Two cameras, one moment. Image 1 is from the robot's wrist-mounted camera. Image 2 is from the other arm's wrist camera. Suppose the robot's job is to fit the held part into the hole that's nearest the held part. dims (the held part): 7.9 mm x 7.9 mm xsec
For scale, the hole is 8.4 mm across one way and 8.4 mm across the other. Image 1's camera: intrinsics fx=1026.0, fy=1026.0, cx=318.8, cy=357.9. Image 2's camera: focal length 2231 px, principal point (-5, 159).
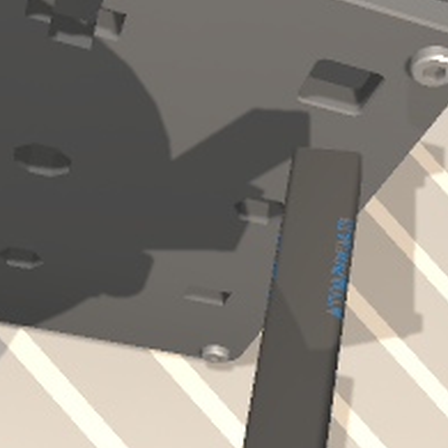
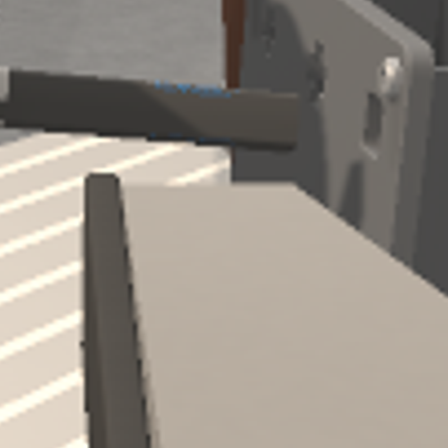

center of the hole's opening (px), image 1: (339, 88)
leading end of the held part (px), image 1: (327, 170)
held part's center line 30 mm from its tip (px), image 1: (292, 402)
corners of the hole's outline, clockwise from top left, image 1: (319, 58), (385, 77), (358, 115), (296, 99)
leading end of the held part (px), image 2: (293, 124)
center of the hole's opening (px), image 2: (372, 124)
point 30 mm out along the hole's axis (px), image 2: (173, 118)
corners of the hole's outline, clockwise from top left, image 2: (367, 90), (383, 104), (377, 159), (361, 144)
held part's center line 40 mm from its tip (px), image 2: (24, 100)
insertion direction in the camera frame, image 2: [0.99, 0.03, 0.13]
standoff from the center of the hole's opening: 12 mm
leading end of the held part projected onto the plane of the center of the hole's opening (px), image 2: (370, 126)
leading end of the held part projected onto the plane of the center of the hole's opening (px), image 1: (332, 88)
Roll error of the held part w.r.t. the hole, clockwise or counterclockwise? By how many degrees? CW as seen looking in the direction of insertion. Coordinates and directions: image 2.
counterclockwise, 22°
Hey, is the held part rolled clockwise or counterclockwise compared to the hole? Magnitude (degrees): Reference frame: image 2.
counterclockwise, 22°
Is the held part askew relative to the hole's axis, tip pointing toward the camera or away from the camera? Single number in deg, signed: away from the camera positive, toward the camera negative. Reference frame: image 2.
-5
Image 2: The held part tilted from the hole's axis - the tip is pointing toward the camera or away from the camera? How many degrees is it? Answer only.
toward, 5°
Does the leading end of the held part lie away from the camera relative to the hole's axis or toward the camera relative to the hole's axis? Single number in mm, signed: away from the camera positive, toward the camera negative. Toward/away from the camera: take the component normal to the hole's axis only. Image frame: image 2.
1
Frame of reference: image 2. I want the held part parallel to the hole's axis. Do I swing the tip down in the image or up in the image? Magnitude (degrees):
up, 3°
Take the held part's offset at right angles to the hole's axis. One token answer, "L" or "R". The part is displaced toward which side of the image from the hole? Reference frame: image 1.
L
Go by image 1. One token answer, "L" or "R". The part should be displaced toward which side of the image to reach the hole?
R
